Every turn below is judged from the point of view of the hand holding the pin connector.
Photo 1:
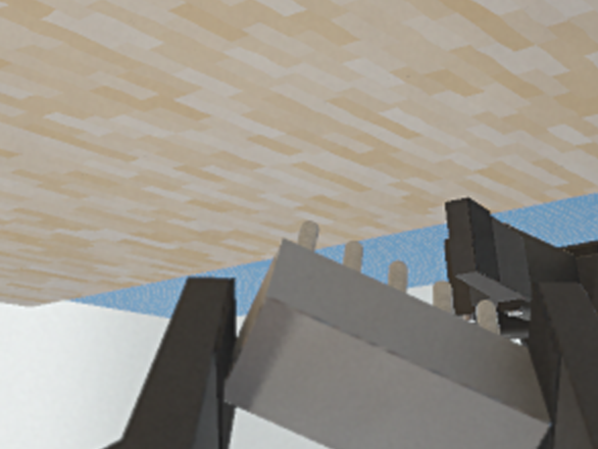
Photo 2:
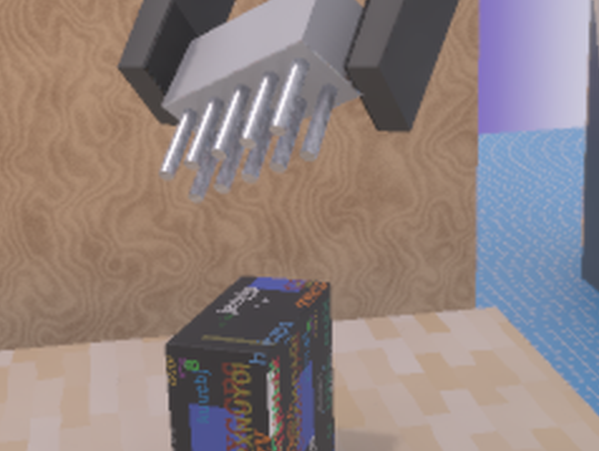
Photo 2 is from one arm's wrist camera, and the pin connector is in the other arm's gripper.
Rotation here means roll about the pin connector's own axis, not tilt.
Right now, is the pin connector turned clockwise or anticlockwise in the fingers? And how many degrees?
clockwise, 24°
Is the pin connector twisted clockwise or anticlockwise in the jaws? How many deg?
clockwise, 24°
